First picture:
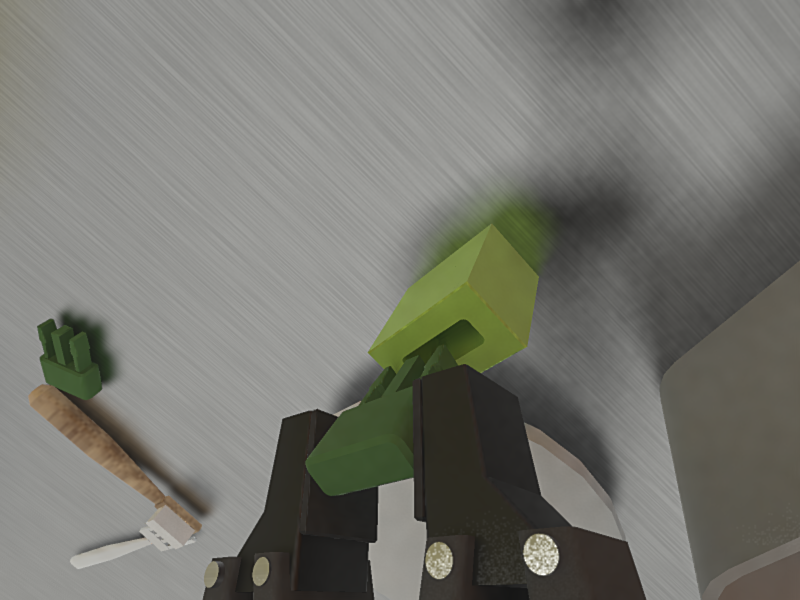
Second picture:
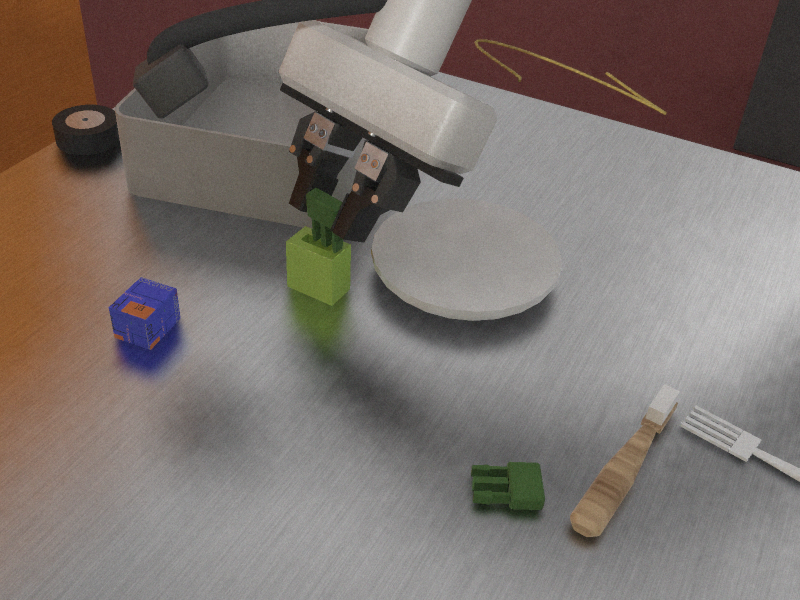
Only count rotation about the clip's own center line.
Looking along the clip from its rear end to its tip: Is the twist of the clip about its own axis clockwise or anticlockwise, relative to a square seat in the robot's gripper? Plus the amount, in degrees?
3 deg anticlockwise
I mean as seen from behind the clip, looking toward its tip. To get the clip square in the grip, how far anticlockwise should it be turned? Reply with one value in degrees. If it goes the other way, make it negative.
-3
